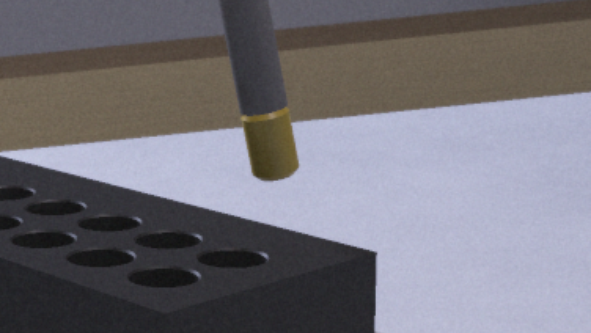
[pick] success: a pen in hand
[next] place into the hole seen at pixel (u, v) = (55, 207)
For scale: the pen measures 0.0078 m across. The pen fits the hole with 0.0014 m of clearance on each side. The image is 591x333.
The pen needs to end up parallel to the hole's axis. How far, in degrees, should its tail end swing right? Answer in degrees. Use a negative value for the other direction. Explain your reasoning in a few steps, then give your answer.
Lower end at (276, 175)
20 mm back along its center line: (254, 61)
If it were straight, that would be at (277, 58)
The difference has a component of 23.2 px left
At about 6.25 px/mm, that's 23.2 / 6.25 = 3.7 mm
Its tail end leans asin(3.7 / 20) = 11° that way, so its lower end points right
Answer: 11
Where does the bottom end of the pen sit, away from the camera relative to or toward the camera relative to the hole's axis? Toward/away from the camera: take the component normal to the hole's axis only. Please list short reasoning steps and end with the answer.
Lower end at (276, 175), hole at (55, 207)
Gap along the axis ≈ 8.6 mm
Pushed straight in, it lands at (276, 224)
Its miss has a component of 19.4 px toward the camera
Scale that way ≈ 1.5 px/mm
Offset = 19.4 / 1.5 = 12.9 mm
Answer: Toward
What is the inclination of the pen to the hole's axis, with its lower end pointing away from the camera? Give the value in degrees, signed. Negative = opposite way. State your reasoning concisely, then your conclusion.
If it were straight, the pen would be seen about 76° from end-on
It's seen about 73° from end-on
Its tail end leans 76 - 73 = 3° toward the camera, so its lower end points away from the camera
Answer: 3
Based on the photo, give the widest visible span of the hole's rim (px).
59 px
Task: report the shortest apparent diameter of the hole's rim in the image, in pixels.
15 px
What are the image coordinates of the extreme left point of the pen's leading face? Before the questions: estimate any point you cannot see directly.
(259, 178)
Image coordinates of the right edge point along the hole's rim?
(84, 206)
